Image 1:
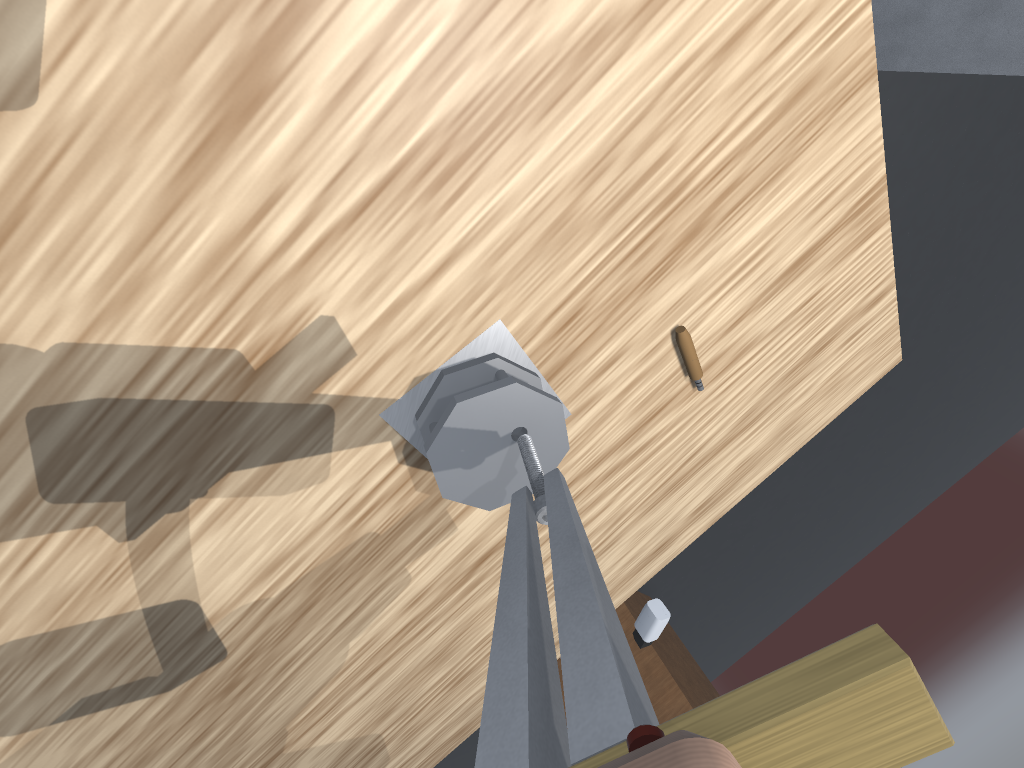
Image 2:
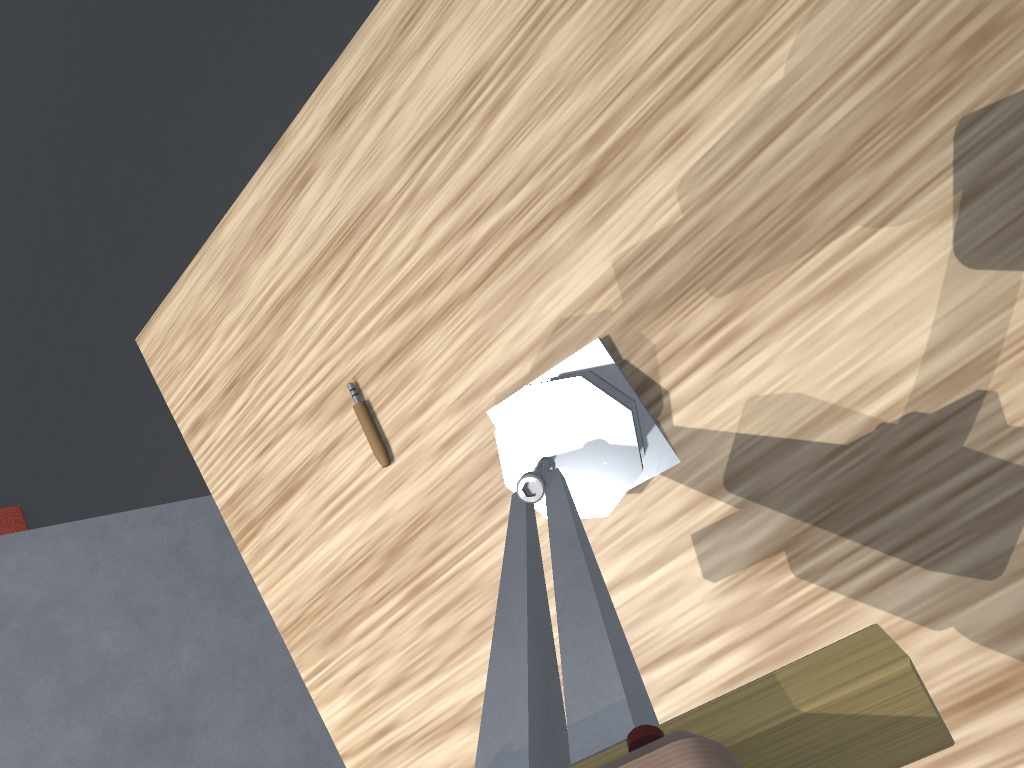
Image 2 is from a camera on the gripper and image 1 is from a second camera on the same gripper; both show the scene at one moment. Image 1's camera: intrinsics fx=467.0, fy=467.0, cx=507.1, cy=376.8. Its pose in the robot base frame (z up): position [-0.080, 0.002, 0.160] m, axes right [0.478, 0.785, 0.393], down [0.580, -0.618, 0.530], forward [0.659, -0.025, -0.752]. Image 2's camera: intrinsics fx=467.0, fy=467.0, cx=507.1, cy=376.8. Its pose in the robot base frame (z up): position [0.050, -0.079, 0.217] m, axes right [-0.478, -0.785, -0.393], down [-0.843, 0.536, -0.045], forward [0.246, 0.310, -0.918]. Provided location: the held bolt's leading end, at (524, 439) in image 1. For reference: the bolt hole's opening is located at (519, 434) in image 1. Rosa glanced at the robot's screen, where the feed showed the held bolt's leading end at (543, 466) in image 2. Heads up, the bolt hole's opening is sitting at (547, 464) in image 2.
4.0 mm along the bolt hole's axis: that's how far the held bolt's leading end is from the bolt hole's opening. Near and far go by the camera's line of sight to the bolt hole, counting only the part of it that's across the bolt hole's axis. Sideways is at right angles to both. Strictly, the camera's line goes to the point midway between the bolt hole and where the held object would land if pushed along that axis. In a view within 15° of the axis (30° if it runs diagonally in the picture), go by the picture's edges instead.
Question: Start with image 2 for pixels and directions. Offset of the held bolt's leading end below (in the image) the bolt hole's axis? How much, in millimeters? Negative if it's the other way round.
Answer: -0.2

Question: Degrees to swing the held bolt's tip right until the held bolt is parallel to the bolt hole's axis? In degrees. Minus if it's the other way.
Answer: 8

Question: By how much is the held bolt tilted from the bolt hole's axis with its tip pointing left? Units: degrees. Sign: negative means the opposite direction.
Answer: 8

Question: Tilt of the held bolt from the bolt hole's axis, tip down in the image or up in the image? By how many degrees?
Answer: 5 deg down
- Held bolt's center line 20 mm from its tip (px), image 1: (536, 475)
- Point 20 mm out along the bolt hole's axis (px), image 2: (534, 479)
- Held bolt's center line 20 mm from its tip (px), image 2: (537, 477)
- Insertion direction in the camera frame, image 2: [0.31, -0.09, 0.95]
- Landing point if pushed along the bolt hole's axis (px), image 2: (545, 464)
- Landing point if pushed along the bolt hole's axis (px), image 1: (520, 434)
